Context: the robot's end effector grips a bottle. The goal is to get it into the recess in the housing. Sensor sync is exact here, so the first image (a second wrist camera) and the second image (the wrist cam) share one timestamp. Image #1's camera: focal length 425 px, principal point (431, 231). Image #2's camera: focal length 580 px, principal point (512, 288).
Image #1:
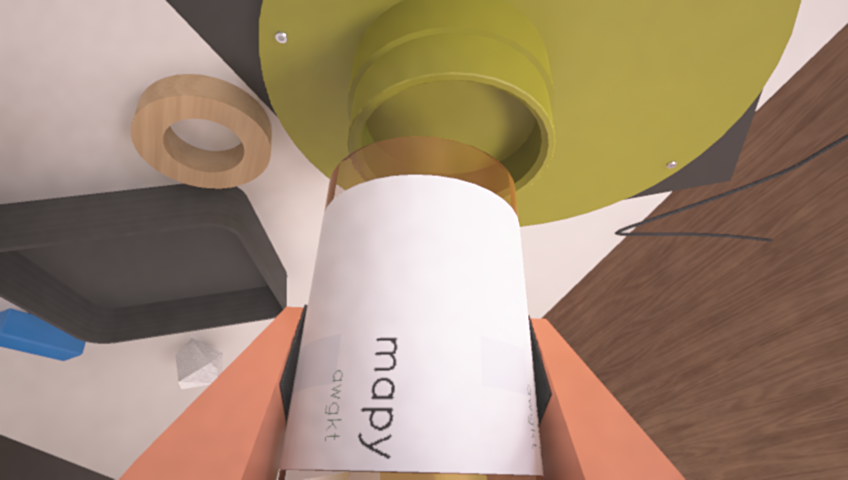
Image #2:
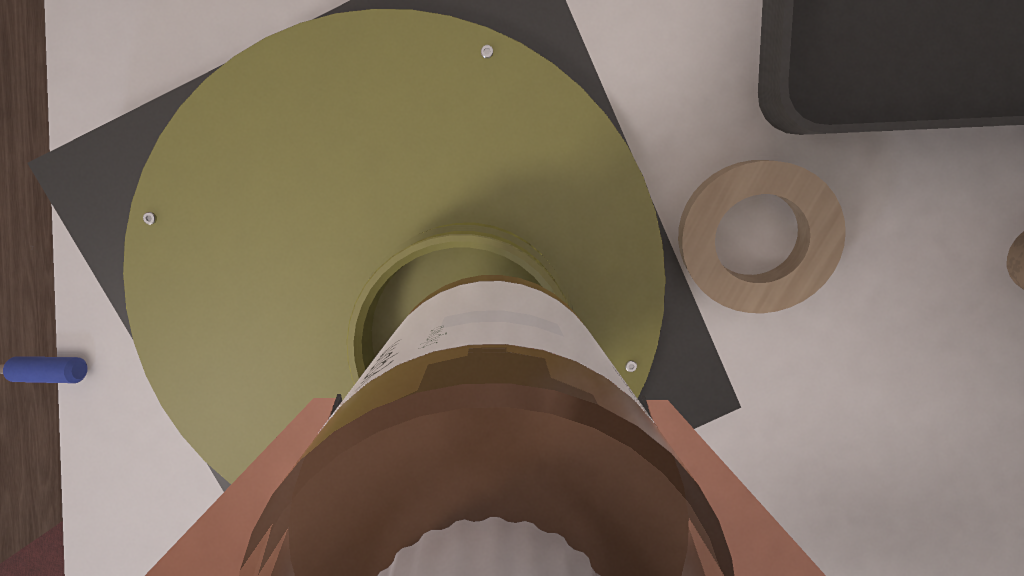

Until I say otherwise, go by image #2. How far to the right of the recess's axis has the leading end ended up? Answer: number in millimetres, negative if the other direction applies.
10

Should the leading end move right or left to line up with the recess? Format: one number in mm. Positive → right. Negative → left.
-10

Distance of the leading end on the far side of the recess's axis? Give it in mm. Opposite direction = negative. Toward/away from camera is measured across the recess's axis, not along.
2

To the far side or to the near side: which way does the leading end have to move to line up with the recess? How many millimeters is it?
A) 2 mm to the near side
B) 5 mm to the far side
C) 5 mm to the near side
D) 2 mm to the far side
A

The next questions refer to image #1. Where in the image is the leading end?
(422, 194)

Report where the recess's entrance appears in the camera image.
(450, 156)

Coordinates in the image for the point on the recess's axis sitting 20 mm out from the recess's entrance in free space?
(450, 204)

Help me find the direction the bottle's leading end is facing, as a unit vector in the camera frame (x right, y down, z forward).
[0.02, -0.87, 0.50]

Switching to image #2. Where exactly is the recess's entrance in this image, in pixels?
(462, 349)

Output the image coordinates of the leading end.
(492, 377)

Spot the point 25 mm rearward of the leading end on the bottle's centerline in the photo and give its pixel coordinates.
(492, 409)

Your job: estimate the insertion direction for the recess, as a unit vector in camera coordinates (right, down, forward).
[-0.02, -0.15, 0.99]

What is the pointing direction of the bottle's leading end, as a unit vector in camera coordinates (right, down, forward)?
[-0.03, -0.15, 0.99]

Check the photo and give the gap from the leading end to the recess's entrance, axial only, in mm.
19

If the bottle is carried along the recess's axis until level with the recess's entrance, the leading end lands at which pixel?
(493, 359)

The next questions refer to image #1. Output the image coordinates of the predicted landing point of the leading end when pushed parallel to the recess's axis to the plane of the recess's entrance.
(423, 149)

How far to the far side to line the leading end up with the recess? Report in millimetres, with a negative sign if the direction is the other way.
4

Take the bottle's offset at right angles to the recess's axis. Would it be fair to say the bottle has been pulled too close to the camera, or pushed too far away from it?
pulled
